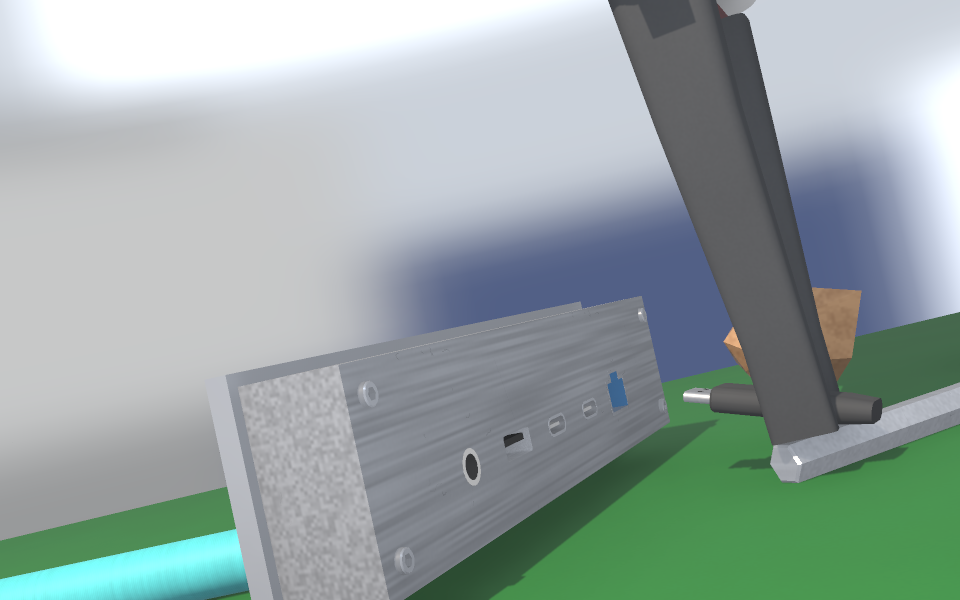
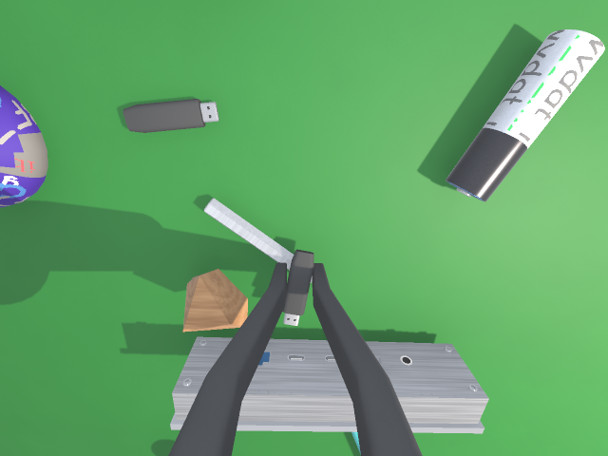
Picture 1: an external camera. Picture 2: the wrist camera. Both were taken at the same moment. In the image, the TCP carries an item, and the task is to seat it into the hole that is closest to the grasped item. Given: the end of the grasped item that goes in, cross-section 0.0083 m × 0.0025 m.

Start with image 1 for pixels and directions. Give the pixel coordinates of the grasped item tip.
[689, 394]
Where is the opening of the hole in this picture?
[589, 408]
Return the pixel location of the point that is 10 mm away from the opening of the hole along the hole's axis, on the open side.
[629, 401]
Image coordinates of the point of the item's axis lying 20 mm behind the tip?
[775, 402]
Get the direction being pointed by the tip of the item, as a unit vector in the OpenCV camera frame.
[-0.84, -0.03, 0.55]
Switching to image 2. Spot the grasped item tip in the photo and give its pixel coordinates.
[290, 324]
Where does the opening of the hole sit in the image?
[296, 357]
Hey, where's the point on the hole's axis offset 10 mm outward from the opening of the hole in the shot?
[297, 344]
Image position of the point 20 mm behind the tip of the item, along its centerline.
[297, 289]
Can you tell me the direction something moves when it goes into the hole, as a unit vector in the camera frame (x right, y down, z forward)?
[-0.06, 0.93, 0.37]
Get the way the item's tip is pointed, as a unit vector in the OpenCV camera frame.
[-0.19, 0.97, 0.14]
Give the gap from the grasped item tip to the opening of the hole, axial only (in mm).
23.0 mm
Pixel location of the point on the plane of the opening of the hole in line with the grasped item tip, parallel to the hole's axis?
[288, 355]
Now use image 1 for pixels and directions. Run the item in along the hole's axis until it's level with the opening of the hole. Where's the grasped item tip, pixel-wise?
[596, 410]
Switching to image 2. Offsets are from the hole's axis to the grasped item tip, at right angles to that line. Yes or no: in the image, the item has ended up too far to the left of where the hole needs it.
Yes
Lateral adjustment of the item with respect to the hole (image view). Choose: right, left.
Right
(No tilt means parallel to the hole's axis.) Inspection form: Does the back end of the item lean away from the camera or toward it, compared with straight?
The back end leans 13.6° away from the camera.
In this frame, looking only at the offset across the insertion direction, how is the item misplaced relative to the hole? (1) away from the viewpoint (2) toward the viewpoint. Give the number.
1
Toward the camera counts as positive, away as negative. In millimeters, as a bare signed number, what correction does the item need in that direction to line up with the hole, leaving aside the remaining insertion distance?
1.1
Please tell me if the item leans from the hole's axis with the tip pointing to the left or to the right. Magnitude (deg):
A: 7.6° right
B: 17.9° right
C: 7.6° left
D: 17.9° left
C
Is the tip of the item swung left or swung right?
It's swung left.
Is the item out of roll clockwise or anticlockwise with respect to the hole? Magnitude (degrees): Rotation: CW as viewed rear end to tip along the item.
Clockwise, 1.1°
